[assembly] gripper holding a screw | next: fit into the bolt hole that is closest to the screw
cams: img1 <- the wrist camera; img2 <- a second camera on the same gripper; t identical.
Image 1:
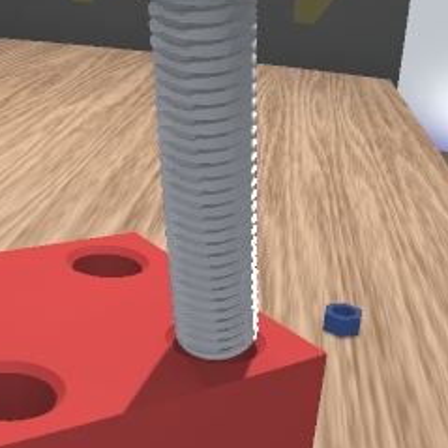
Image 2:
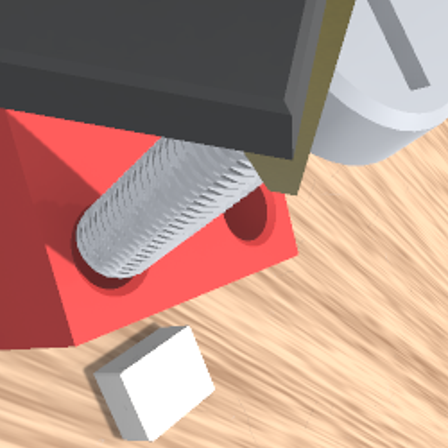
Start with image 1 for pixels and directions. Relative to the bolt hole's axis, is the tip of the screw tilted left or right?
right

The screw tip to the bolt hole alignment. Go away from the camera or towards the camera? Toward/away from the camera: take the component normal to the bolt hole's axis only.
away

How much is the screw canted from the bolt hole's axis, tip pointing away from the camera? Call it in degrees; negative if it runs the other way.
21
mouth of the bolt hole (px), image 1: (215, 339)
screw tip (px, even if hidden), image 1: (216, 331)
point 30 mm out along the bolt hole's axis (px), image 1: (227, 222)
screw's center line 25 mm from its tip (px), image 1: (211, 252)
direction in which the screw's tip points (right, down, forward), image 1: [-0.03, 0.79, 0.61]
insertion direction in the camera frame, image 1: [-0.12, 0.95, 0.29]
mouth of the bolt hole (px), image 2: (113, 248)
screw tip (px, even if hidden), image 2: (114, 242)
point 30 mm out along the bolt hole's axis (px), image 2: (199, 236)
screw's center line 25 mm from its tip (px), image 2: (156, 206)
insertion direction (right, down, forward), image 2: [-0.86, 0.07, 0.51]
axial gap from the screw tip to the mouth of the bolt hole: 3.4 mm
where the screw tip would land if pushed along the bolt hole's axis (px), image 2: (105, 243)
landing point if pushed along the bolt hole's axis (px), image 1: (214, 343)
